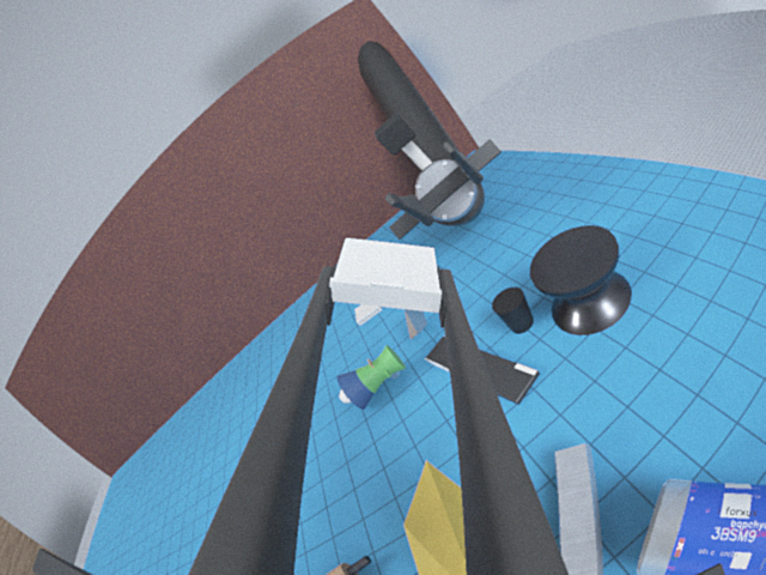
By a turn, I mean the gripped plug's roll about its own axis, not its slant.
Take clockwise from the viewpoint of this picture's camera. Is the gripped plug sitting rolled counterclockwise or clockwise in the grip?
clockwise
